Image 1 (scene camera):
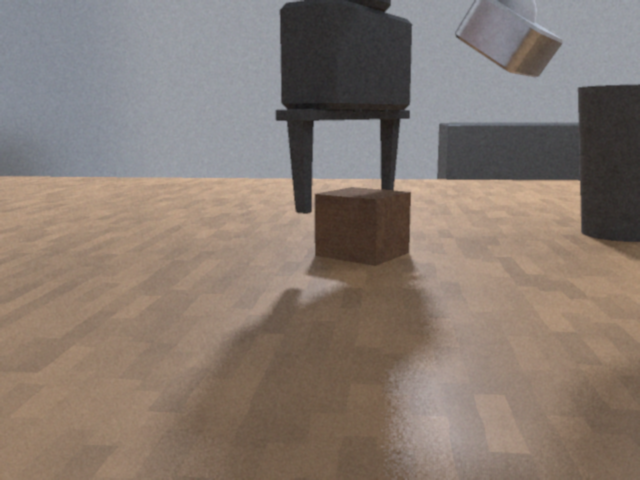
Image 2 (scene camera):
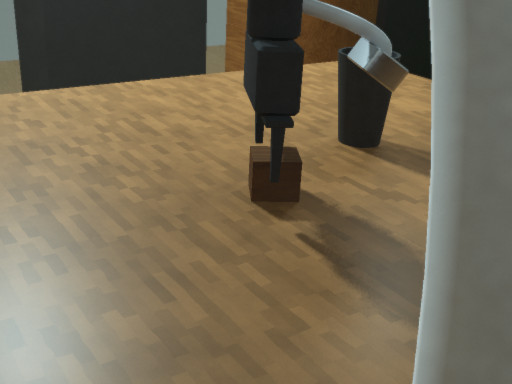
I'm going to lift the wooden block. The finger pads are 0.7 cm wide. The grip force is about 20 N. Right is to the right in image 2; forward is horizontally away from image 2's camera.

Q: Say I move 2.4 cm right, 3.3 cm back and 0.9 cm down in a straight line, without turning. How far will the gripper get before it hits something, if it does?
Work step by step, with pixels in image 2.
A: Path of the gripper's tip: (265, 160) to (292, 183)
Height above the table: 3.3 cm to 2.5 cm
After 3.1 cm, a finger hits the wooden block at (274, 146).
Answer: About 3.1 cm
